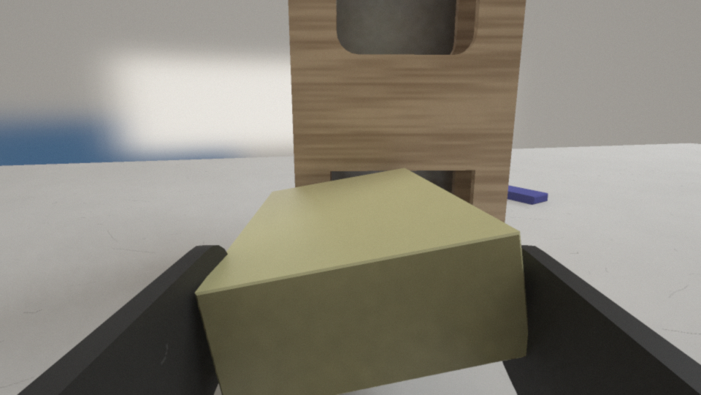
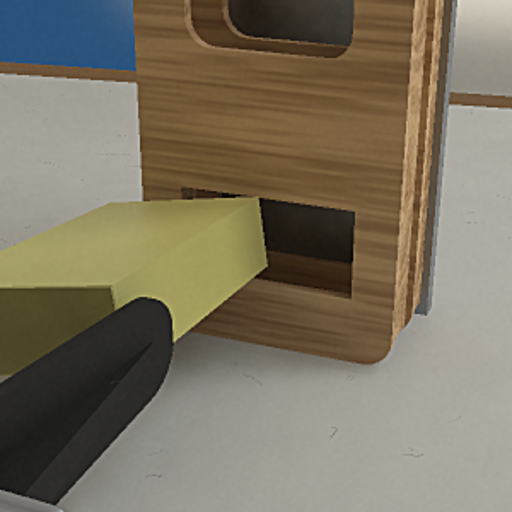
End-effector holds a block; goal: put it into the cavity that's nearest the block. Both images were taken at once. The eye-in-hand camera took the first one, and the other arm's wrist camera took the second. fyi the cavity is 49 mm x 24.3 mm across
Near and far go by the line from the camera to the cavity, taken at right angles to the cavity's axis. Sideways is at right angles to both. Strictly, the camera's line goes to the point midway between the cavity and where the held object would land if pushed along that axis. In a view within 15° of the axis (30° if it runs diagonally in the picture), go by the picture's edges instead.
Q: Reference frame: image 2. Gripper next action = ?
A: Tilt the block's back end 3.7 deg further from the camera, pivoting on its tip. Roll it 9.4 deg clockwise, as seen from its back end. Shift the block 13.8 mm toward the bottom of the picture and 14.6 mm nearer to the camera. Then push it straight in.
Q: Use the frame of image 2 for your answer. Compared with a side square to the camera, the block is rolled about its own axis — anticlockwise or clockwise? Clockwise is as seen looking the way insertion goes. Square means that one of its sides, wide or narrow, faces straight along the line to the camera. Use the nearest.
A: clockwise
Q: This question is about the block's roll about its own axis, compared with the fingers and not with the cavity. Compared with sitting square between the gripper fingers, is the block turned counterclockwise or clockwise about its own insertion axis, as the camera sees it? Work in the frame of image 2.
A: Counterclockwise
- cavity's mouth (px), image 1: (402,205)
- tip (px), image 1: (343,207)
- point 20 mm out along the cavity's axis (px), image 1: (413,224)
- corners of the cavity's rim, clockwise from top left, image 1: (330,171), (475,170), (470,238), (331,240)
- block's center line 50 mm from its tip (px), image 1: (356,262)
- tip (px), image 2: (188,233)
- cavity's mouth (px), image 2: (265,242)
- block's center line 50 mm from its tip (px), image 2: (88,292)
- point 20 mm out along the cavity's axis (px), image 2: (233,267)
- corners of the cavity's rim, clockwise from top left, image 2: (181,186), (355,211), (351,299), (183,270)
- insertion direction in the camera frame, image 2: [0.30, -0.37, 0.88]
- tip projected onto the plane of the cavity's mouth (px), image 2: (197,227)
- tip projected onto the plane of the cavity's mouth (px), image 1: (343,202)
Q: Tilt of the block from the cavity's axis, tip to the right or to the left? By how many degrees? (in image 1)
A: left, 3.1 deg
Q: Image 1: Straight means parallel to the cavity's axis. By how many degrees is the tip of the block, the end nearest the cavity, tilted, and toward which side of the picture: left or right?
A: 3.1° to the left
